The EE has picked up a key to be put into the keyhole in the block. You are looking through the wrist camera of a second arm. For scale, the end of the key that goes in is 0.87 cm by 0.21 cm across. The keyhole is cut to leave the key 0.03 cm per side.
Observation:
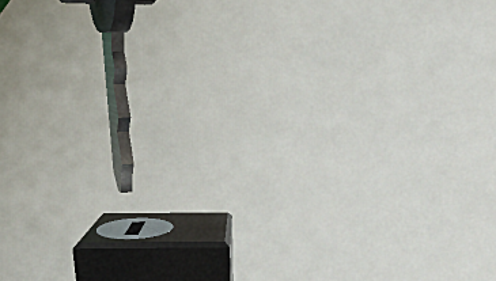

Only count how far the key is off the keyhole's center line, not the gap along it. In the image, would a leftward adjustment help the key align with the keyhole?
No
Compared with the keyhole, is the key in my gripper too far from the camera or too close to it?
It's too close to the camera.
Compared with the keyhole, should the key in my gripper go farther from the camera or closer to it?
It should go farther from the camera.
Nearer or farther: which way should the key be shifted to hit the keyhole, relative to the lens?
Farther
